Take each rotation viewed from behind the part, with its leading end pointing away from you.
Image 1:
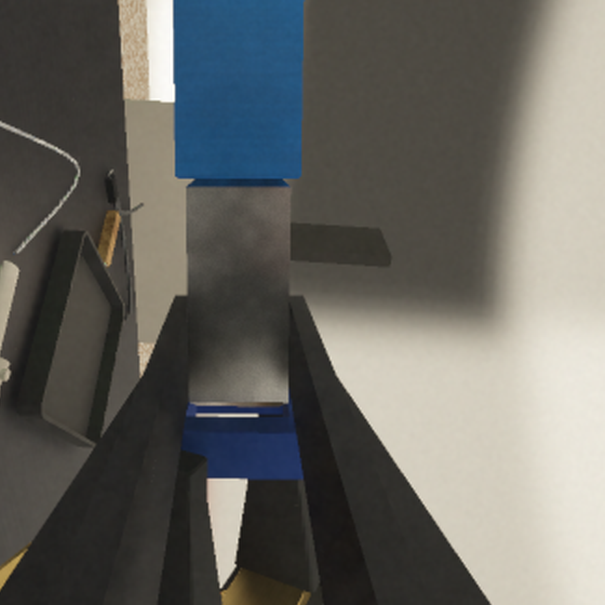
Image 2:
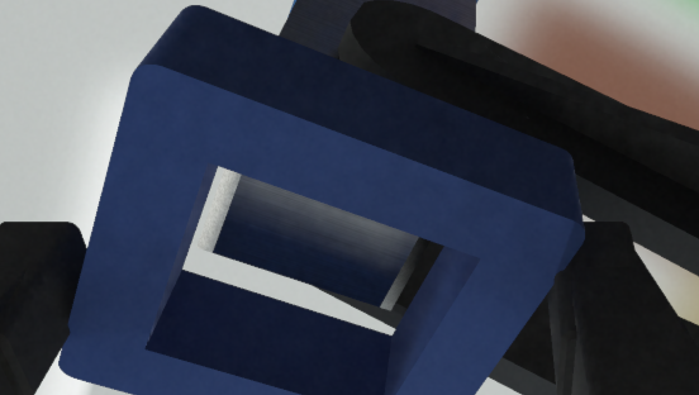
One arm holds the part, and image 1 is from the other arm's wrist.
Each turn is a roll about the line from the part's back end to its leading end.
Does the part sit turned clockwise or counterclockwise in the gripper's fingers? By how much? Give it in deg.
25 degrees clockwise
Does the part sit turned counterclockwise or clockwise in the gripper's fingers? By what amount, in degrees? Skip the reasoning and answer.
25 degrees clockwise
